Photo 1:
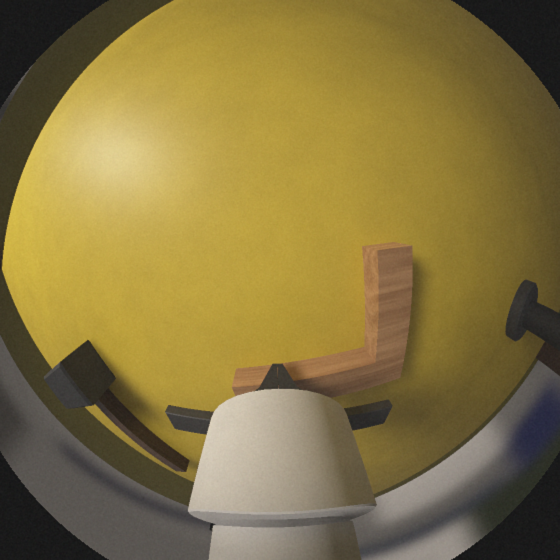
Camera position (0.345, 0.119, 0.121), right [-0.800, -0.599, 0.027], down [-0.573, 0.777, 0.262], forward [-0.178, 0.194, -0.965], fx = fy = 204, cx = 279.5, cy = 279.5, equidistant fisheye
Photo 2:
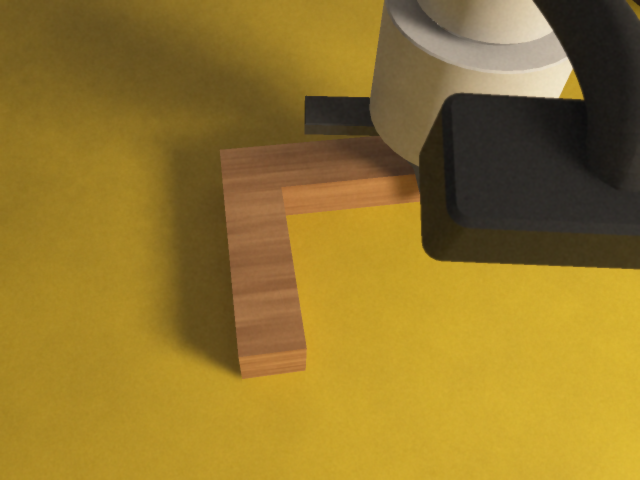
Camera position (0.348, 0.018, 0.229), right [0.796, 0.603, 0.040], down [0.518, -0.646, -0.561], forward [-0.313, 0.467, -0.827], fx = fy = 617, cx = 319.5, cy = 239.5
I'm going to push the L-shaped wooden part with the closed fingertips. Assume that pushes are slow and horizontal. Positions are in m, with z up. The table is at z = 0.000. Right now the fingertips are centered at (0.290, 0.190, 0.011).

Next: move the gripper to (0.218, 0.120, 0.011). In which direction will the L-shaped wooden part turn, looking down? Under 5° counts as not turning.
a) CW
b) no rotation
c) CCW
b
